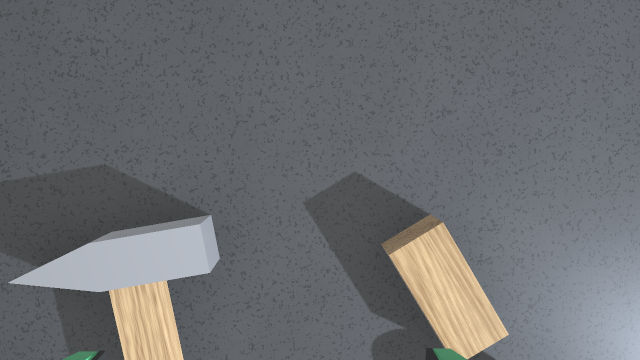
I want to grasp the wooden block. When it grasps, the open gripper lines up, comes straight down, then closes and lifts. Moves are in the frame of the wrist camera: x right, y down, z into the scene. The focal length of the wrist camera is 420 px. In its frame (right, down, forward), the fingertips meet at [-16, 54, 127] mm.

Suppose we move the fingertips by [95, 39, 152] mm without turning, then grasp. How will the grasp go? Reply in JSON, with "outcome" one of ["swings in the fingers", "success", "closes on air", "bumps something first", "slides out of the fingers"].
{"outcome": "success"}

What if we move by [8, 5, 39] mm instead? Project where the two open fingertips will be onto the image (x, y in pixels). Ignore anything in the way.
[177, 328] and [420, 326]

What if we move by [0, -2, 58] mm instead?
[174, 297] and [392, 296]
